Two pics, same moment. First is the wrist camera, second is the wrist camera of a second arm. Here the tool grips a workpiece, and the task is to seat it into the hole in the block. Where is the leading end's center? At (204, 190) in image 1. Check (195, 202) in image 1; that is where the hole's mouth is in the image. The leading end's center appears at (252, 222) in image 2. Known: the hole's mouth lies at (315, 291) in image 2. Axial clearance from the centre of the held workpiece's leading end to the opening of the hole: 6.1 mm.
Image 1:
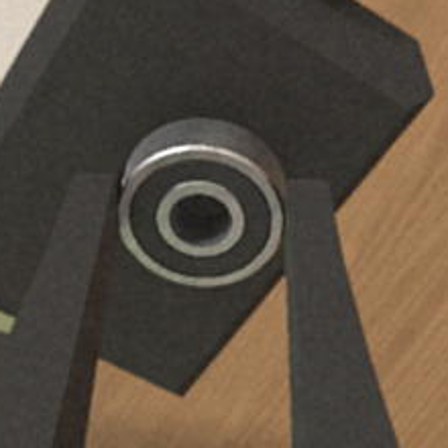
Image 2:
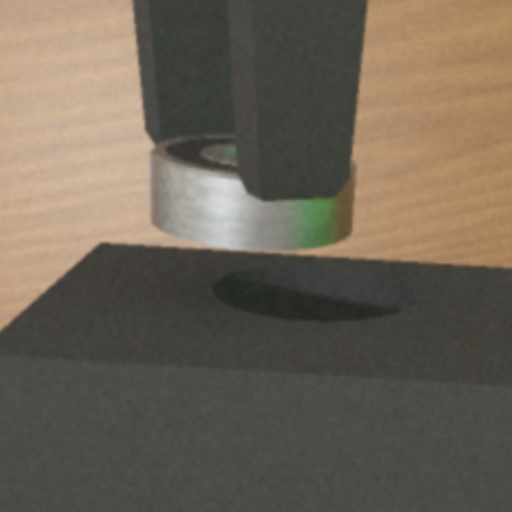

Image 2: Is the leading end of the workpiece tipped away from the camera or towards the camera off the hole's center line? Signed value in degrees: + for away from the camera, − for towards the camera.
+2
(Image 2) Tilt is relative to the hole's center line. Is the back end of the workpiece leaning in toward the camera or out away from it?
toward
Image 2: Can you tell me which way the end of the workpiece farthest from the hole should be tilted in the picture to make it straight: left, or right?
Left
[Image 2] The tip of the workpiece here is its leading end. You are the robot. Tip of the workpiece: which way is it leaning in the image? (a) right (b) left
b
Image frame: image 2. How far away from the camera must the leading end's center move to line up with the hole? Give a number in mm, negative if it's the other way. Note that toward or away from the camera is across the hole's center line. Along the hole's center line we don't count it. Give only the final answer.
+1
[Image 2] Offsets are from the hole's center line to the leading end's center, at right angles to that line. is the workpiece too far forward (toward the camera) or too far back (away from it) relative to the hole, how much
too far forward, 1 mm
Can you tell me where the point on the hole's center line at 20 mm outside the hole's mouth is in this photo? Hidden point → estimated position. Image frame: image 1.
(187, 315)
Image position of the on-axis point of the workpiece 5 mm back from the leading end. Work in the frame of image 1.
(200, 217)
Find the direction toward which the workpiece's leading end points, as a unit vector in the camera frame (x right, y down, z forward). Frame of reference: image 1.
[0.03, -0.57, 0.82]
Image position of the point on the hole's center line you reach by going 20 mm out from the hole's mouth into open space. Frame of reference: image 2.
(321, 50)
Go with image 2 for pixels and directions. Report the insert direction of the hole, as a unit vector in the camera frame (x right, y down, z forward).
[-0.06, 0.92, 0.40]
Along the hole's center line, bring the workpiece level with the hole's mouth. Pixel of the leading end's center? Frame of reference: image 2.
(252, 293)
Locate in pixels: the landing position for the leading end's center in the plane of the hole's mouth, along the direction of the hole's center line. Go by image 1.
(206, 160)
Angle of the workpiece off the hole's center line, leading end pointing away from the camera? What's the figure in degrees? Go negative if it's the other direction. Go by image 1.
-1
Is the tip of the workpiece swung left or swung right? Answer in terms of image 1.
It's swung right.
